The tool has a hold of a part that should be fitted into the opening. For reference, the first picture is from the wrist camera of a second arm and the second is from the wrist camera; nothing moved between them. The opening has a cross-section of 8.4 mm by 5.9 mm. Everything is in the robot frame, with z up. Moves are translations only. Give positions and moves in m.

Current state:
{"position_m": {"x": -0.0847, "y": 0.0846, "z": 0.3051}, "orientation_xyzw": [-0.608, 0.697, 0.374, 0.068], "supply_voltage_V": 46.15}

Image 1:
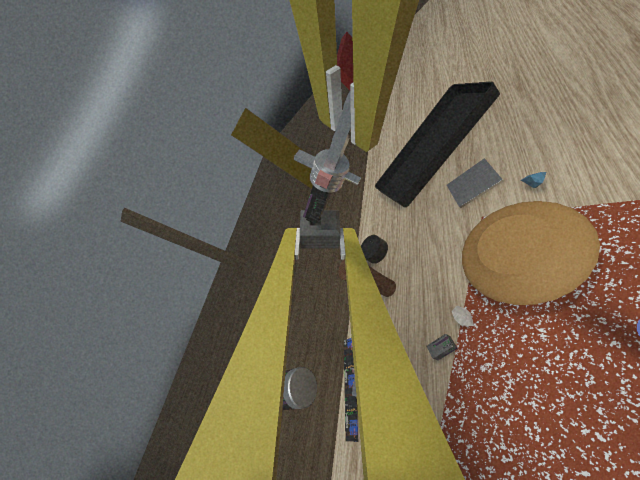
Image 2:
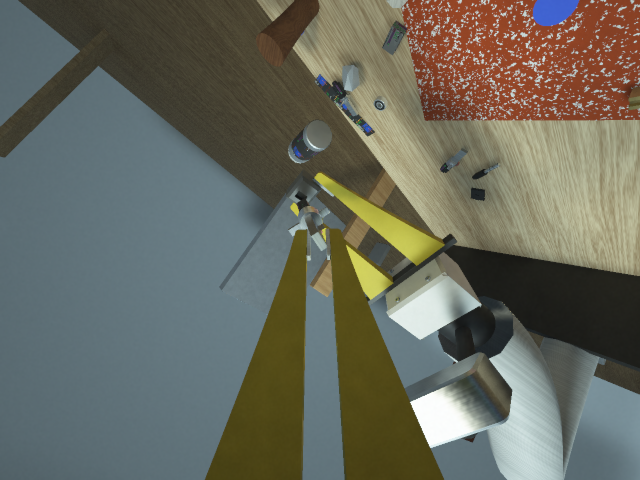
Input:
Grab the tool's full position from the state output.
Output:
{"x": -0.0847, "y": 0.0846, "z": 0.3051}
